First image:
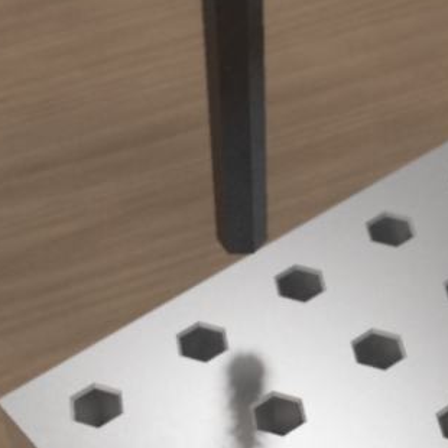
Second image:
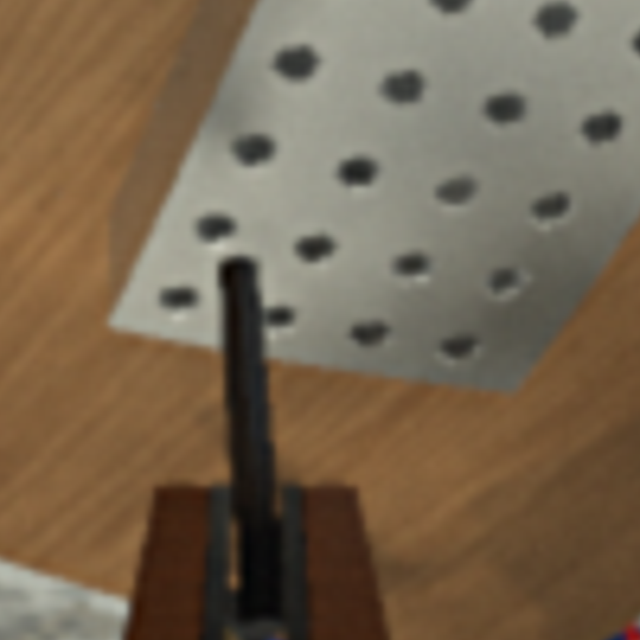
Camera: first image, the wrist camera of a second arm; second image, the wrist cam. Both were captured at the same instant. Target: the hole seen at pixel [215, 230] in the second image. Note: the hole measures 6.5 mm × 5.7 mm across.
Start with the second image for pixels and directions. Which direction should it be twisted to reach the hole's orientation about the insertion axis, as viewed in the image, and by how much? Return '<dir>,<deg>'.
clockwise,20

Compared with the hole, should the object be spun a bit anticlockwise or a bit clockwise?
clockwise

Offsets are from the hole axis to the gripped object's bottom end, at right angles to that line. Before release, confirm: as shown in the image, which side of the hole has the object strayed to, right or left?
Right

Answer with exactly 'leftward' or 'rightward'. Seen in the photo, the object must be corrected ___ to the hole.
leftward

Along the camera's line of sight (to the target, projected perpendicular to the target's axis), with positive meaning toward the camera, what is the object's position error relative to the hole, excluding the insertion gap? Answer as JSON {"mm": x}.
{"mm": 6.3}
